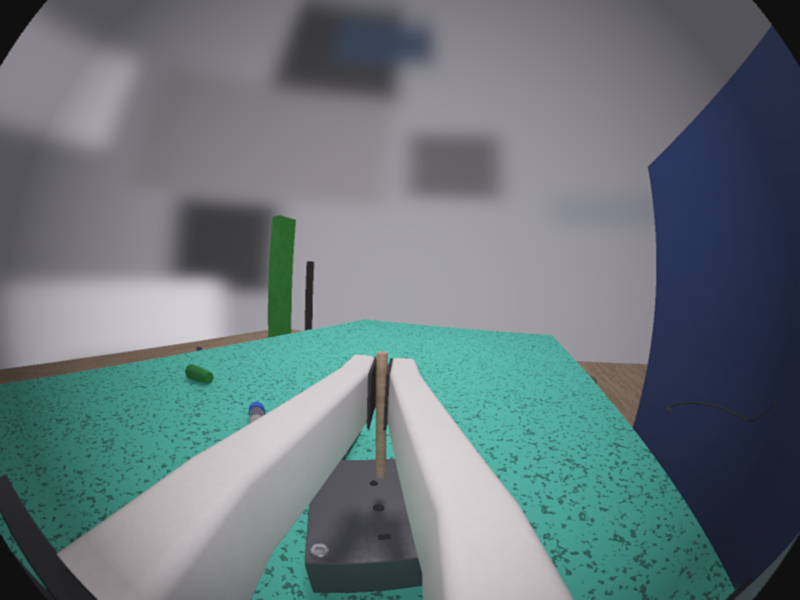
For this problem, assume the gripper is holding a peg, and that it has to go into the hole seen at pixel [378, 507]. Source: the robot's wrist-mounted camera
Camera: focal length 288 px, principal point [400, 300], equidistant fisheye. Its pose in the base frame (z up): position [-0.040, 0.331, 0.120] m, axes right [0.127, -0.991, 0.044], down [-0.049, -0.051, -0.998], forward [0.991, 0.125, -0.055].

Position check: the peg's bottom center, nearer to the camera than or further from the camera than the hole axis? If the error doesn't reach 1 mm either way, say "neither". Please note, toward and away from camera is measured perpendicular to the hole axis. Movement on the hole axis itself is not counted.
further

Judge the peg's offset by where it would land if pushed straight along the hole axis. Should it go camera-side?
Yes.

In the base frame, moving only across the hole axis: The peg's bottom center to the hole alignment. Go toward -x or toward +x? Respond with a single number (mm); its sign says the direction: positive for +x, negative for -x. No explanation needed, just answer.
-9.1

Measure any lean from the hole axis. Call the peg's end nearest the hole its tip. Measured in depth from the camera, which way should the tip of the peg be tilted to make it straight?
Away from the camera

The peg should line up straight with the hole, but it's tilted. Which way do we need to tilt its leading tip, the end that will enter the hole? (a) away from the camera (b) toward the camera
a

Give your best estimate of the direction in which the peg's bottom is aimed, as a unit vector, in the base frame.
[-0.07, -0.03, -1.00]

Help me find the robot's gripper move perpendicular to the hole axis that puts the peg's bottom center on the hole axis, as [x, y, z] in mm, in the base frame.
[-9.1, -0.9, 0.0]

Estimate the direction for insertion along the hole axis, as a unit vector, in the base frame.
[0.00, 0.00, -1.00]
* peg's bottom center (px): [380, 475]
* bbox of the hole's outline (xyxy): [372, 503, 384, 511]
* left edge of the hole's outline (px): [372, 507]
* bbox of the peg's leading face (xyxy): [375, 473, 386, 478]
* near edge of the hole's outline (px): [378, 511]
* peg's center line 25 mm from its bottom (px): [381, 426]
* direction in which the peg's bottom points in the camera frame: [-0.03, 1.00, -0.01]
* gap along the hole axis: 11.7 mm
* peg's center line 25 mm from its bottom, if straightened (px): [382, 428]
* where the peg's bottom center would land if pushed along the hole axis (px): [380, 494]
